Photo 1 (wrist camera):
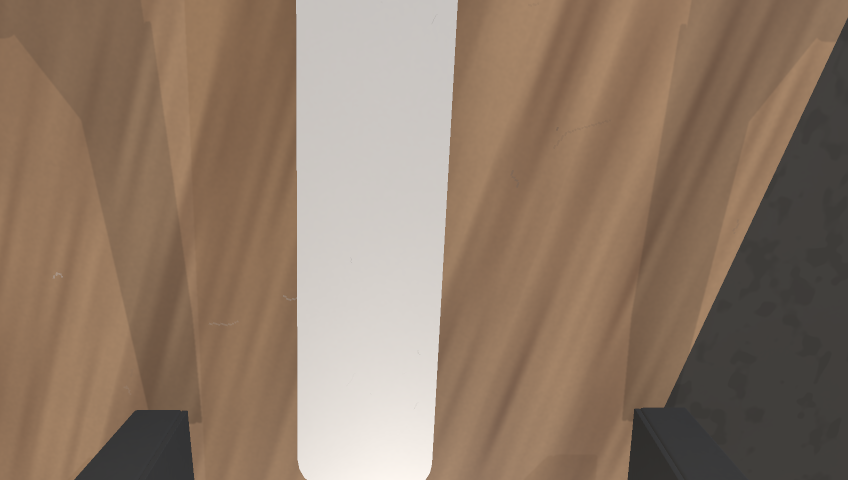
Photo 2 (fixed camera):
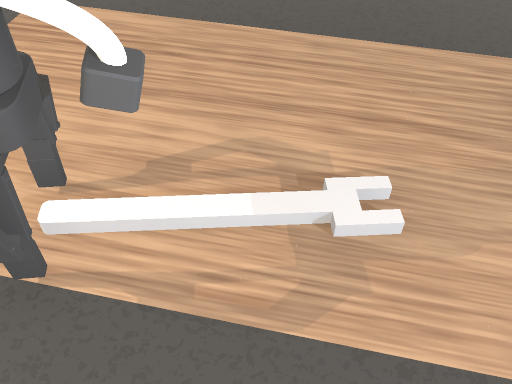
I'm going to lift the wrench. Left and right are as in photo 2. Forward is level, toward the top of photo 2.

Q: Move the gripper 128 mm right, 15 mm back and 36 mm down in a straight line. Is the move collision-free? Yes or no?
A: No
